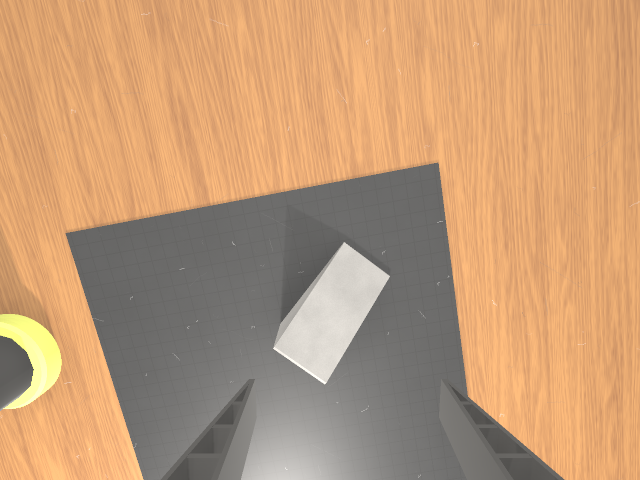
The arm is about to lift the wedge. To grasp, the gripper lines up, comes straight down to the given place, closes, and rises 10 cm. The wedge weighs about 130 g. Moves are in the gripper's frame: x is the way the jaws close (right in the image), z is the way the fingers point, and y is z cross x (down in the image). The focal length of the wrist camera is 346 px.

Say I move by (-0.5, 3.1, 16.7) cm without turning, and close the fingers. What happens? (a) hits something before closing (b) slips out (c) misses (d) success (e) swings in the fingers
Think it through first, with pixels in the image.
Open fingertips: (286, 314) and (371, 314)
Their height above the table: 1.7 cm
Way in: a finger hits the wedge at (280, 337).
Answer: a

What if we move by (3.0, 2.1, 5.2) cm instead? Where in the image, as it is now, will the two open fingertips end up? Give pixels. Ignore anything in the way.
(326, 375) and (460, 375)

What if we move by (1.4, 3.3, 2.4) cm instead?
(294, 427) and (447, 427)

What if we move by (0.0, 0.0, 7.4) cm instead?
(278, 325) and (400, 324)

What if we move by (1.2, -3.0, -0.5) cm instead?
(280, 336) and (477, 336)

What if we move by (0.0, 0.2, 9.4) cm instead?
(282, 316) and (394, 316)

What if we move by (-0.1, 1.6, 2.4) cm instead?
(264, 397) and (419, 397)
